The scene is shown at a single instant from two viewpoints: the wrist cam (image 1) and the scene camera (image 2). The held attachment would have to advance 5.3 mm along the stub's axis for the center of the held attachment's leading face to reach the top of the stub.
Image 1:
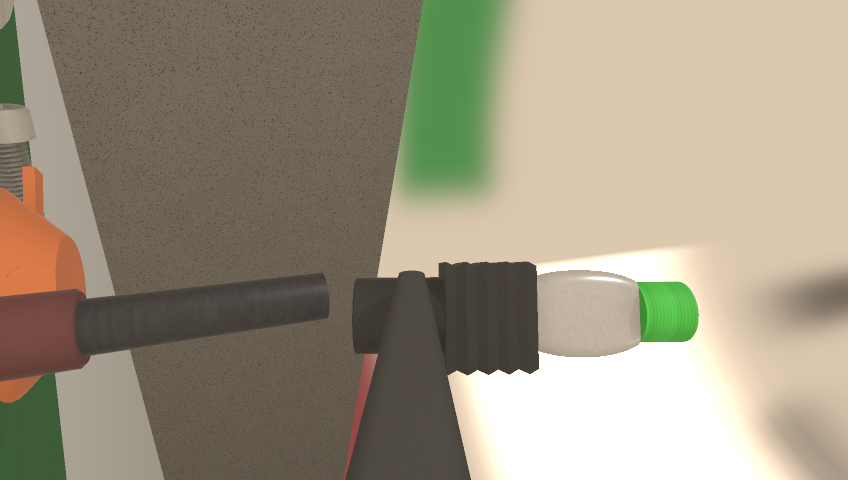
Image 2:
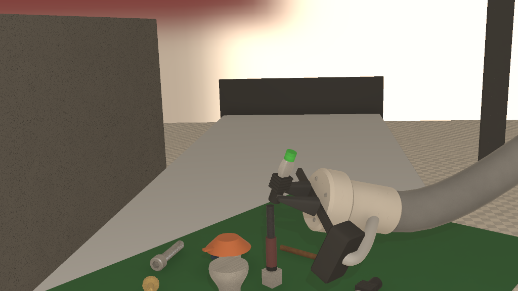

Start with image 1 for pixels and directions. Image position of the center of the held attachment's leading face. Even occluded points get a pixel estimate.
(355, 315)

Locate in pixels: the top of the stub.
(323, 295)

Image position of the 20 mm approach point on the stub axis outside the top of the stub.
(417, 282)

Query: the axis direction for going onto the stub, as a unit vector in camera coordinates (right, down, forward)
[-0.91, 0.08, -0.41]

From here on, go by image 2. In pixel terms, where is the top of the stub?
(270, 205)

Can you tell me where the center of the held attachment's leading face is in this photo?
(274, 200)

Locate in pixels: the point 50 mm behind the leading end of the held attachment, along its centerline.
(287, 163)

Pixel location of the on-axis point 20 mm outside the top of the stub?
(269, 188)

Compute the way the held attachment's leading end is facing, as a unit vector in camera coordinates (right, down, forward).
[-0.29, 0.87, 0.39]

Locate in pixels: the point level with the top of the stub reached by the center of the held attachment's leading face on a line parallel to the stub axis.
(274, 205)

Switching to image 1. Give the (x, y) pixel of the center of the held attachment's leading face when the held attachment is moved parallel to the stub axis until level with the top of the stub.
(328, 319)

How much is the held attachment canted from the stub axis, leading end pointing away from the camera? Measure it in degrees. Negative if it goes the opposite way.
20

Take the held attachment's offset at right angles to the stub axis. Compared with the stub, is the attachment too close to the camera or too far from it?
Too close

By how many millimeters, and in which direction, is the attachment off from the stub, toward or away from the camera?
2 mm toward the camera

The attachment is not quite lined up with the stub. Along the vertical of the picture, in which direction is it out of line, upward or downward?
Downward

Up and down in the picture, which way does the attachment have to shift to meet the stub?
Up

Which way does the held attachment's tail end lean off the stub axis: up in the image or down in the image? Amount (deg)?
down, 8°

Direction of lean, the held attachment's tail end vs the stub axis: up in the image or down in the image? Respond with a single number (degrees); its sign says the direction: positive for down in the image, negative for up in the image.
8
